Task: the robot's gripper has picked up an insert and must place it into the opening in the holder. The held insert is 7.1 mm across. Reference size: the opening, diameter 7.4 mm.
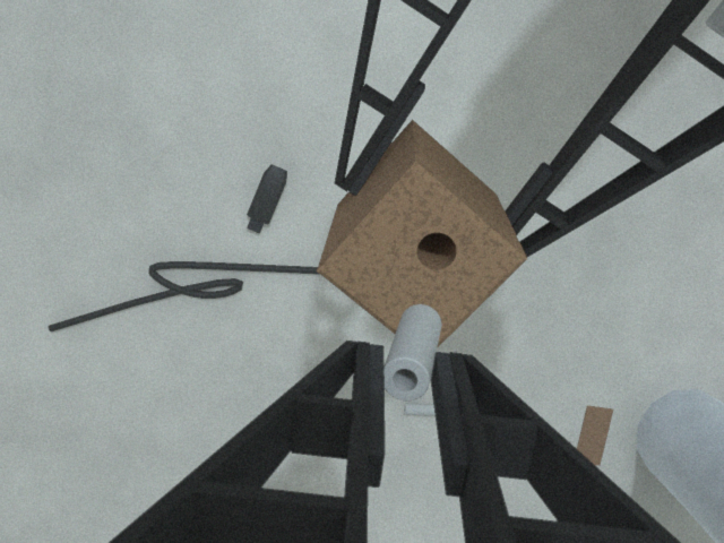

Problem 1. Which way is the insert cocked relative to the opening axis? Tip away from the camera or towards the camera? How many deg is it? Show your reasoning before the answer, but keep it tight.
Tip at (420, 323)
20 mm back along its center line: (406, 376)
If it were straight, that would be at (424, 379)
The difference has a component of 4.2 px towards the camera
At about 6.03 px/mm, that's 4.2 / 6.03 = 0.7 mm
Its rear end leans asin(0.7 / 20) = 2° that way, so its tip points away from the camera
=> Away, 2°

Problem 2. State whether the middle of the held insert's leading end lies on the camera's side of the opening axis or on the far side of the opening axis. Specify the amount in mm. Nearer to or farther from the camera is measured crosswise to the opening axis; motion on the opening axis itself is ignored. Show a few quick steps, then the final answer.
Tip at (420, 323), opening at (436, 251)
Gap along the axis ≈ 14.6 mm
Pushed straight in, it lands at (419, 292)
Its miss has a component of 38.8 px away from the camera
Scale that way ≈ 4.95 px/mm
Offset = 38.8 / 4.95 = 7.8 mm
=> Far side, 7.8 mm

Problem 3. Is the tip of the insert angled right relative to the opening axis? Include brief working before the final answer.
Tip at (420, 323)
20 mm back along its center line: (406, 376)
If it were straight, that would be at (424, 379)
The difference has a component of 17.4 px left
At about 6.79 px/mm, that's 17.4 / 6.79 = 2.6 mm
Its rear end leans asin(2.6 / 20) = 7° that way, so its tip points right
=> Yes

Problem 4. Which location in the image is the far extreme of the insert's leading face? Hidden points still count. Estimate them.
(422, 342)

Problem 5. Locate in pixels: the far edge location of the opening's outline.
(438, 269)

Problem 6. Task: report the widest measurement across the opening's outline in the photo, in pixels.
40 px

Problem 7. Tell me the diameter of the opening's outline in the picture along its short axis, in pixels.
37 px

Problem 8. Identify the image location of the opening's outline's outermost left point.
(416, 253)

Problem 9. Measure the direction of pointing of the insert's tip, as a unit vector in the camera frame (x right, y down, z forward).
[0.18, -0.32, 0.93]
